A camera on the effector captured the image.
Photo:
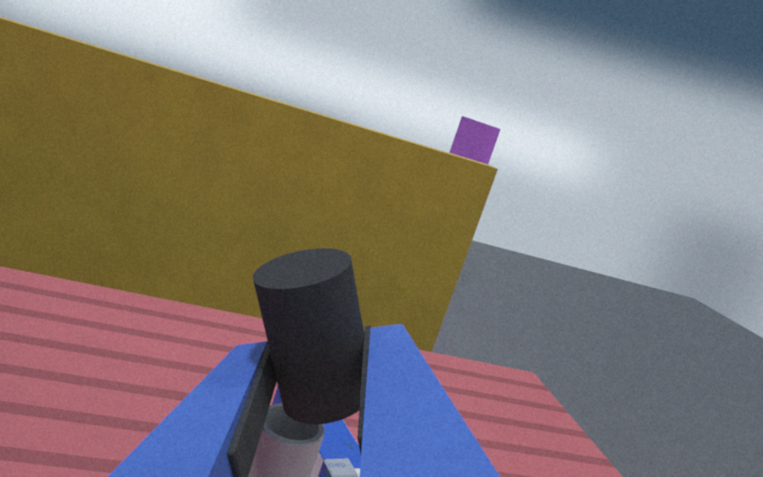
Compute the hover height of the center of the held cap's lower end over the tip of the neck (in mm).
7.8 mm
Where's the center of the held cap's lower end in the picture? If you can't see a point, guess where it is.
(328, 395)
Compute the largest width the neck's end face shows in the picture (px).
69 px
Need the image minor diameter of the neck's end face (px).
38 px
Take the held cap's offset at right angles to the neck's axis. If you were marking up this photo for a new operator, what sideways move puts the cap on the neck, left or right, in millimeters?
Left, 5.5 mm
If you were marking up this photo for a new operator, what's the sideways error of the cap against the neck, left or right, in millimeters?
Right, 5.5 mm
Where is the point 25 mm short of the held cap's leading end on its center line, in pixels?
(306, 285)
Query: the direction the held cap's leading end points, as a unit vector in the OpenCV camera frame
[0.14, 0.93, 0.33]
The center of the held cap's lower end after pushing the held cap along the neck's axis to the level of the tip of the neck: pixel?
(318, 428)
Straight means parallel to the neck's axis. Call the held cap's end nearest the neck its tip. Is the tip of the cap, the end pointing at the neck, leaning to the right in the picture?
Yes
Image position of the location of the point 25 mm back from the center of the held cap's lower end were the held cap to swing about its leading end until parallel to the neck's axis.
(364, 285)
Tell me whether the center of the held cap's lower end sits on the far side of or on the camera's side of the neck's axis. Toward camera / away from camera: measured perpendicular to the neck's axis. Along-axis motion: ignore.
Far side
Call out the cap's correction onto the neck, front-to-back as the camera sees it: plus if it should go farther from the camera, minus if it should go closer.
-0.8 mm
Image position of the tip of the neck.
(291, 422)
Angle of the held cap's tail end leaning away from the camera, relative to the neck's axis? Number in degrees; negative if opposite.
-7
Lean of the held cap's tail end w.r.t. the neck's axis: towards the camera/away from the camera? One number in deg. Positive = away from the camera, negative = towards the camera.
-7
